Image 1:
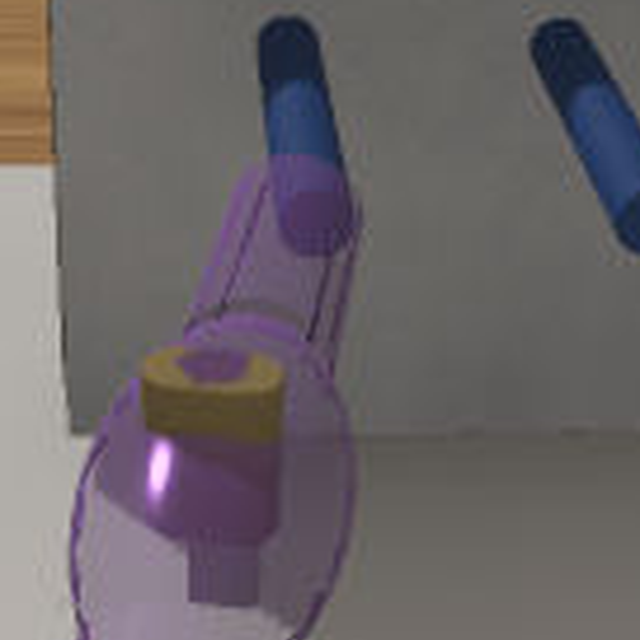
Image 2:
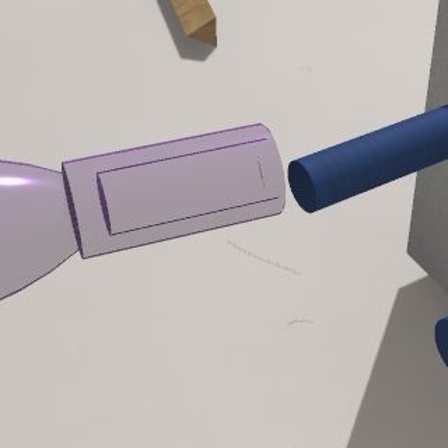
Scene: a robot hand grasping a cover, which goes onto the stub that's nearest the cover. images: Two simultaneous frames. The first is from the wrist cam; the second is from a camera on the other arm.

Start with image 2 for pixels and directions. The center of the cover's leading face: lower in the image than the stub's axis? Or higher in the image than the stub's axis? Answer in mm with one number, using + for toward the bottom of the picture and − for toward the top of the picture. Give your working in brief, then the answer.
Leading end at (270, 168), stub at (301, 187)
Gap along the axis ≈ 3.1 mm
Pushed straight on, it lands at (294, 160)
Its miss has a component of 28.0 px toward the top of the picture
Scale that way ≈ 8.6 px/mm
Offset = 28.0 / 8.6 = 3.3 mm
So: -3.3

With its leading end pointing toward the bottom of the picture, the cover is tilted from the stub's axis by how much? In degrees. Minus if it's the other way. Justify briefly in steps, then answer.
Leading end at (270, 168)
20 mm back along its center line: (96, 205)
If it were straight, that would be at (107, 228)
The difference has a component of 25.6 px toward the top of the picture
At about 9.35 px/mm, that's 25.6 / 9.35 = 2.7 mm
Its tail end leans asin(2.7 / 20) = 8° that way, so its leading end points toward the bottom of the picture
So: 8

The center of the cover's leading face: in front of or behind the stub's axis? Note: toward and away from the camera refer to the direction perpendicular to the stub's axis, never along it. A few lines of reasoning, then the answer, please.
Image 2: leading end at (270, 168), stub at (301, 187)
Image 1: leading end at (297, 212), stub at (316, 223)
Let g be the gap along the axis, d the offset away from image 2's camera, and s the offset downward in image 2
s ≈ -3.3 mm
In image 2 it looks 2.6 mm out along the axis: 0.91 g + 0.42 d + 0.01 s = 2.6
In image 1 it looks -1.3 mm across the axis (right is positive): -0.83 d + 0.56 s = -1.3
Solving: g = 3.2 mm, d = -0.7 mm
So: in front

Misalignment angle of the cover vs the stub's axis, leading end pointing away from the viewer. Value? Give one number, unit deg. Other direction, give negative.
-8
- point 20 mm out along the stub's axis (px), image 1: (337, 356)
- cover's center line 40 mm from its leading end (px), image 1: (211, 522)
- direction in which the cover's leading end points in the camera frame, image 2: [0.93, -0.20, 0.31]
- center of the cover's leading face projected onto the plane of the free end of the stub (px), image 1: (295, 194)
